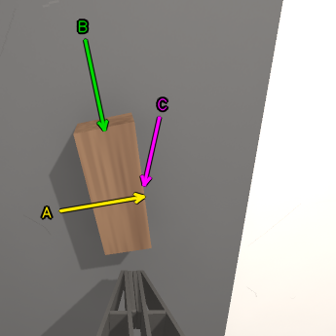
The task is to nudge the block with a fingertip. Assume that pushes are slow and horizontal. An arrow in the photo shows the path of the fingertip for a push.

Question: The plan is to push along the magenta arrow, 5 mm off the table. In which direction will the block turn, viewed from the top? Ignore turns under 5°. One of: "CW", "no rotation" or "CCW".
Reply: no rotation
